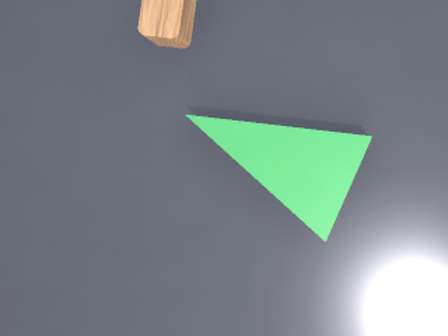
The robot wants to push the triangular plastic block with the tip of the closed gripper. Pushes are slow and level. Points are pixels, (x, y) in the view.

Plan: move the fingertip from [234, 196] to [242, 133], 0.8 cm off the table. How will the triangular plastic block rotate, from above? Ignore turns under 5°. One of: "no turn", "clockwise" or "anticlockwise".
clockwise
